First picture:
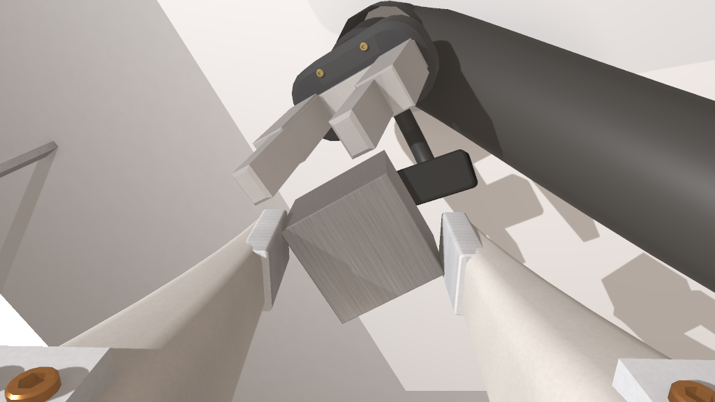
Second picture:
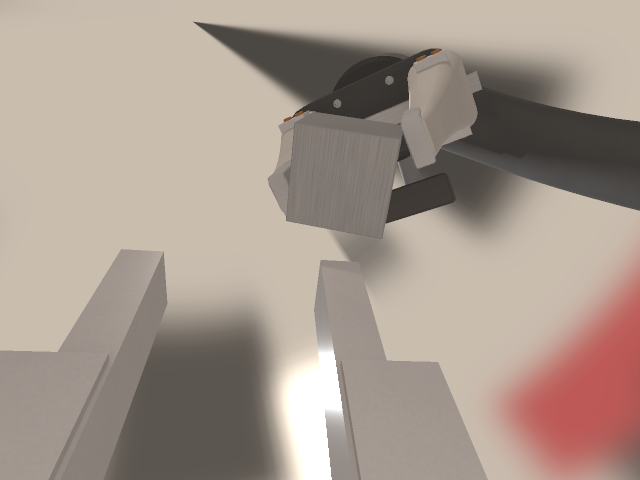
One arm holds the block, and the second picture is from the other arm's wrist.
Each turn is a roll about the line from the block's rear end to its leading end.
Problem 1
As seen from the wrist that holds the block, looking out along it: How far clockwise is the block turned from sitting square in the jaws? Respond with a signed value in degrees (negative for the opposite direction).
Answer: -30.9
